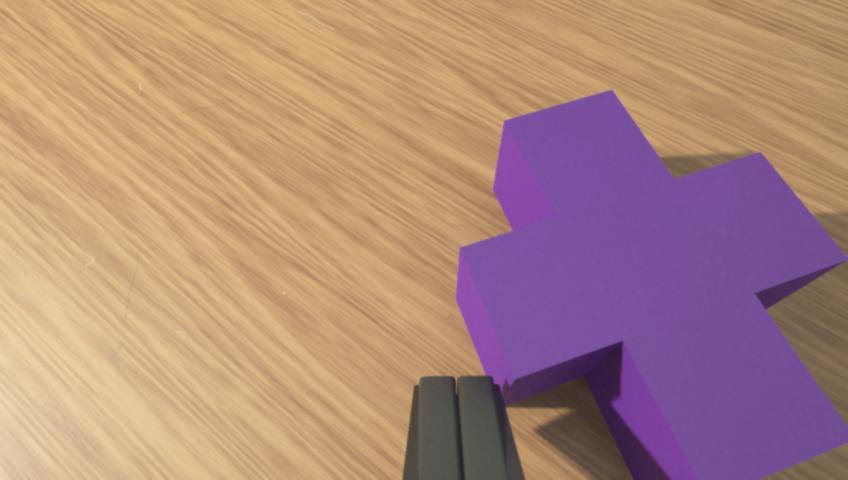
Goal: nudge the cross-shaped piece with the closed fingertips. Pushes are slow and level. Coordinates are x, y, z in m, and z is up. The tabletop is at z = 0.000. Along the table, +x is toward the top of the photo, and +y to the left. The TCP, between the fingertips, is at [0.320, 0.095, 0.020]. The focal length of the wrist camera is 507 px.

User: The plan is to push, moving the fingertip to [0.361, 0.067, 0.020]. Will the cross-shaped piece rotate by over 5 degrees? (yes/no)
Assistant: yes
